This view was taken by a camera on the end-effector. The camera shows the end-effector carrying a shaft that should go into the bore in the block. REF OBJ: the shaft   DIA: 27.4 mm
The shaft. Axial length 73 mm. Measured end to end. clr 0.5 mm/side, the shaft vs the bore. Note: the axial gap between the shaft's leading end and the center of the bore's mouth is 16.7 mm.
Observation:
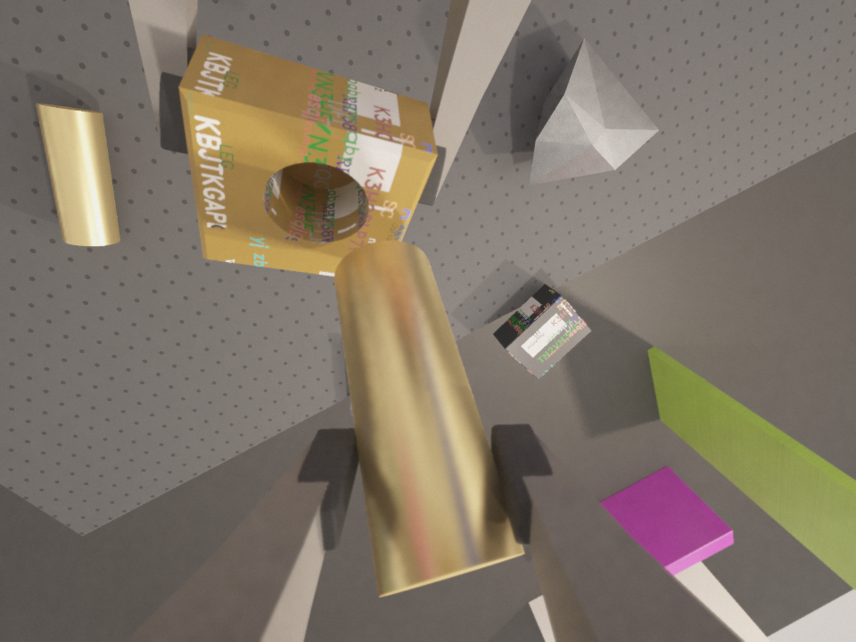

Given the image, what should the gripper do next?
Swing the shaft's back end 7 degrees to the left and 3 degrees away from the viewer, pivoting on its leading end. Move the shaft 18.0 mm to the left and 9.4 mm toward the viewer. Then push it straight in.
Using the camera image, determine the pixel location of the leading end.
(383, 275)
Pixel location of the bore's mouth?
(317, 206)
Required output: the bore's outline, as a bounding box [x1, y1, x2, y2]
[263, 162, 369, 242]
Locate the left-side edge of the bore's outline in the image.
(263, 203)
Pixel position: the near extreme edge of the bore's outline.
(314, 162)
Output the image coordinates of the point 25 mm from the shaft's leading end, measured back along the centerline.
(400, 350)
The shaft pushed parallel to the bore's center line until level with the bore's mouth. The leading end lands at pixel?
(380, 233)
